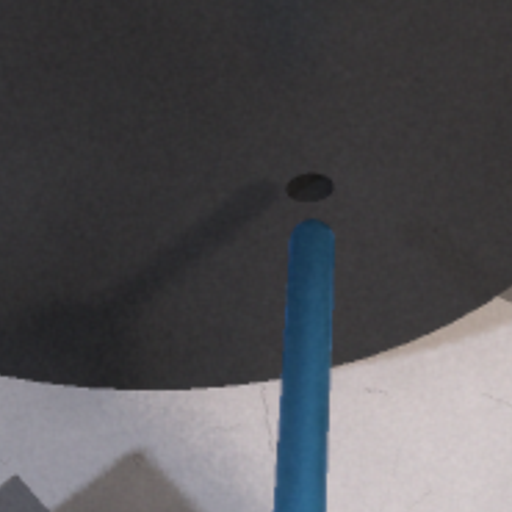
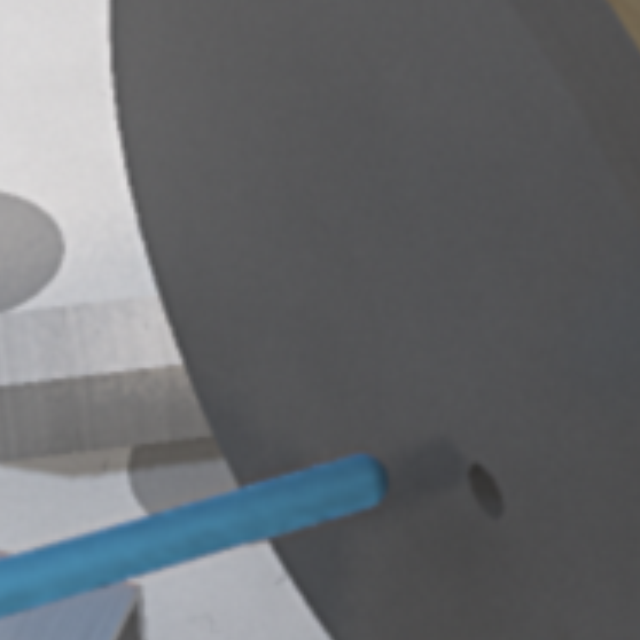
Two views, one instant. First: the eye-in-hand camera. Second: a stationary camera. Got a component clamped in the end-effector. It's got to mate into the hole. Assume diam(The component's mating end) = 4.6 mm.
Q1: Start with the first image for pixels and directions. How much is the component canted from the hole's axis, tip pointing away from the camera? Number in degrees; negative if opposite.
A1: 6
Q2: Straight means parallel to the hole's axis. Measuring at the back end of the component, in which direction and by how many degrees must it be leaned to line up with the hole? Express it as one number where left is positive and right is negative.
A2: -6°
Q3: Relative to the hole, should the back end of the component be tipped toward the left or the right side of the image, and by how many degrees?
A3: Toward the right side, 6 degrees
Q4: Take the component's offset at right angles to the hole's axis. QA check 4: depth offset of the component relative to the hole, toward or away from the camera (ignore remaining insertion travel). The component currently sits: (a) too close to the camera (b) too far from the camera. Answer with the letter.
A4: a
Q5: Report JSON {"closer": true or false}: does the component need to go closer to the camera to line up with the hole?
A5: {"closer": false}
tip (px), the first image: (313, 224)
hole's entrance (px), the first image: (309, 188)
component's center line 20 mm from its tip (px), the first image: (305, 387)
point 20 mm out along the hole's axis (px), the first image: (323, 342)
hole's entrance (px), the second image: (485, 491)
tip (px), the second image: (385, 474)
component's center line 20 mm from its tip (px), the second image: (167, 539)
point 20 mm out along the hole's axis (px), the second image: (293, 585)
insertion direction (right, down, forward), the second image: [0.80, -0.37, 0.47]
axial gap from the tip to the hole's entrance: 10 mm
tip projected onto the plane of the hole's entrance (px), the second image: (485, 427)
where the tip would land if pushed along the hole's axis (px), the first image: (306, 145)
